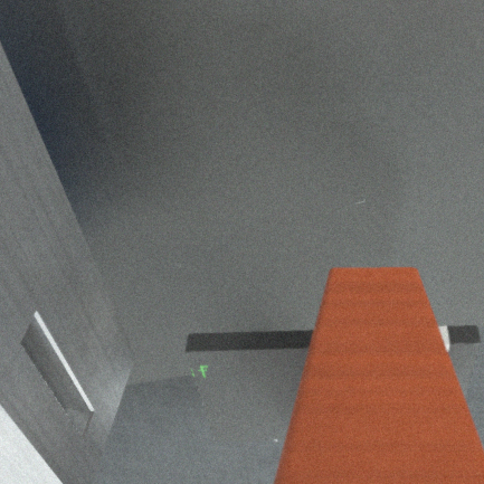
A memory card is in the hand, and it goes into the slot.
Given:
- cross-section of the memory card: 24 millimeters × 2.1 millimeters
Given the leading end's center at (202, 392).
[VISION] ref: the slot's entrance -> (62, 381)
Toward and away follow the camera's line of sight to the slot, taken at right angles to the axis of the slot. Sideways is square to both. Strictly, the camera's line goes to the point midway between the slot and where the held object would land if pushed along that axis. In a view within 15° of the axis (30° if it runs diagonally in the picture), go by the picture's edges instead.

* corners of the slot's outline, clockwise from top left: (36, 314), (93, 411), (83, 437), (22, 342)
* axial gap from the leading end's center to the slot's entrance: 17.5 mm
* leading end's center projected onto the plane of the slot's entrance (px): (60, 380)
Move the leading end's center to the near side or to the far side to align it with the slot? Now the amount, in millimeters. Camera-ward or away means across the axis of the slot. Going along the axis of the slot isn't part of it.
0.4 mm to the far side
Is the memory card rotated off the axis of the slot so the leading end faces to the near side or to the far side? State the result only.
near side
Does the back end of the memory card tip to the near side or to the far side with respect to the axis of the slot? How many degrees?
3 deg to the far side
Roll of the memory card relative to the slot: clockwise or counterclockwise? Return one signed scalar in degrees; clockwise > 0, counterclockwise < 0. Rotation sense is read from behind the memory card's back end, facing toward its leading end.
0
